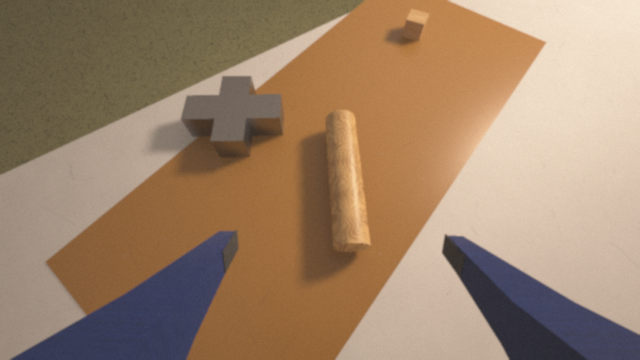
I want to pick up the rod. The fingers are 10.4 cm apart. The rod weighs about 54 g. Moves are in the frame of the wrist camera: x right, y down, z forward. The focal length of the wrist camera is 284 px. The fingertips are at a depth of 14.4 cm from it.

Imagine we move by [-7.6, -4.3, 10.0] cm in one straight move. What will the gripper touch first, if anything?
Nothing
